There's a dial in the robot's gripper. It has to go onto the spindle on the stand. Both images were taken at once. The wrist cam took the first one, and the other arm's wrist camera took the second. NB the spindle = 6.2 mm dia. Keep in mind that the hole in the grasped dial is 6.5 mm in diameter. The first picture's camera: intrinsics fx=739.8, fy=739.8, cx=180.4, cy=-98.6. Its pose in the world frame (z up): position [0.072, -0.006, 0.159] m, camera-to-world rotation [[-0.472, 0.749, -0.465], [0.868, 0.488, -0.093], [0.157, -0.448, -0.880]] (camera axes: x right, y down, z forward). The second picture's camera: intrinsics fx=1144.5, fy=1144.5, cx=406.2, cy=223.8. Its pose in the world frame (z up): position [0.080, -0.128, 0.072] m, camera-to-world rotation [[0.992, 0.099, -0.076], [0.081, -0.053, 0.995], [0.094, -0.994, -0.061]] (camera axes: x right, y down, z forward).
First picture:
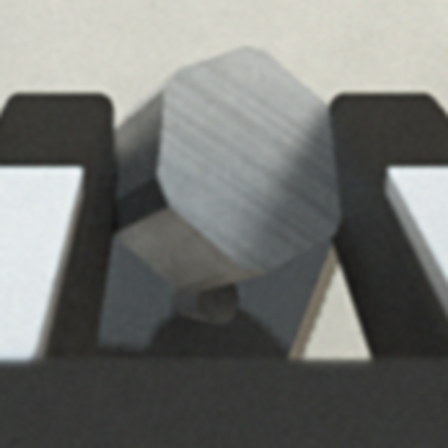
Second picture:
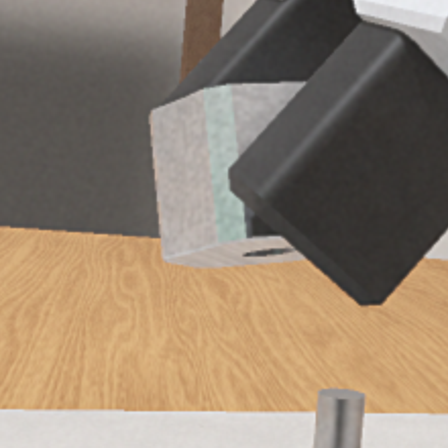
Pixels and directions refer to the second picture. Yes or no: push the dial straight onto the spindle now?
No. Tilt the dial's rear end 11° to the right and 12° nearer to the camera, pivoting on its leading end. Move the dial 10.3 mm to the right and 11.3 mm further from the camera. Then slide it straight on.
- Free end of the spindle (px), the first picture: (218, 299)
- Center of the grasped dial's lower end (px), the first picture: (190, 184)
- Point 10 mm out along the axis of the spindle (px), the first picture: (233, 301)
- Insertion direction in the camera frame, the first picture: [-0.16, 0.45, 0.88]
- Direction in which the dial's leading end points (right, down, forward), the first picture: [-0.41, 0.51, 0.76]
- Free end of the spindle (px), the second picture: (342, 393)
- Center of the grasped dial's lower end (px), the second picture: (270, 252)
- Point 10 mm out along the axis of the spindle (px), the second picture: (349, 316)
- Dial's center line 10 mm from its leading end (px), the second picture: (261, 168)
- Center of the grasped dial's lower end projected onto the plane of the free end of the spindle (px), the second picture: (256, 407)
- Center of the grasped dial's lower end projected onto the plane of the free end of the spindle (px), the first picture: (169, 198)
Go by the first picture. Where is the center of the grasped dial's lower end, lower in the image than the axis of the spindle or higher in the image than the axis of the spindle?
Higher
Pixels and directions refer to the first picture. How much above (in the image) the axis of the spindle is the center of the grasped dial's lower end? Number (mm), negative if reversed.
13.5
